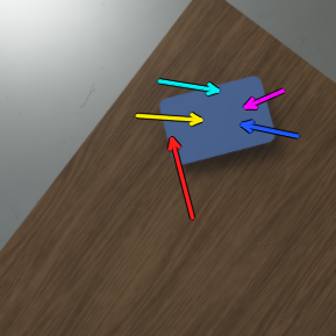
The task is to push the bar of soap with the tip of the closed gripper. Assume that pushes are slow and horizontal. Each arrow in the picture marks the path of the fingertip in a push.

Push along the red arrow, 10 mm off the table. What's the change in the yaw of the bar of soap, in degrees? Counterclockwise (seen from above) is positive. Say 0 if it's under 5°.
-35
